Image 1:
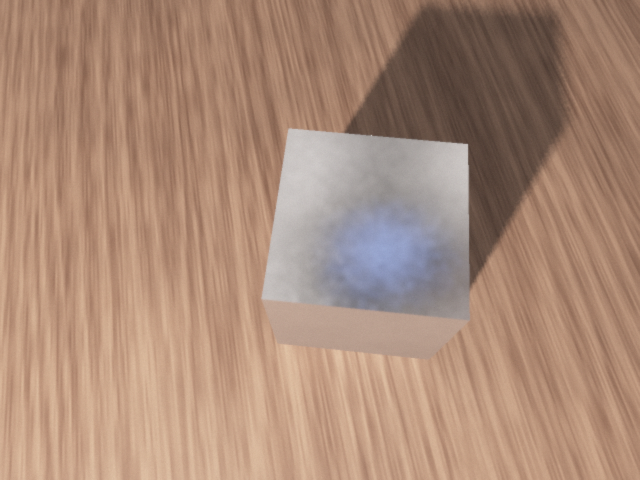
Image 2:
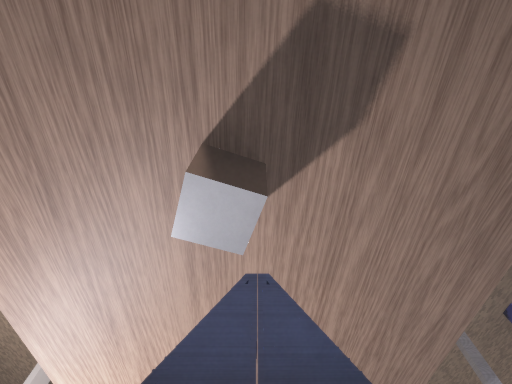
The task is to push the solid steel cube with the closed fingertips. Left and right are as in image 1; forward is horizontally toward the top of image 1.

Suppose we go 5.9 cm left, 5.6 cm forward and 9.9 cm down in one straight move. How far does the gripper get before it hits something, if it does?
All the way
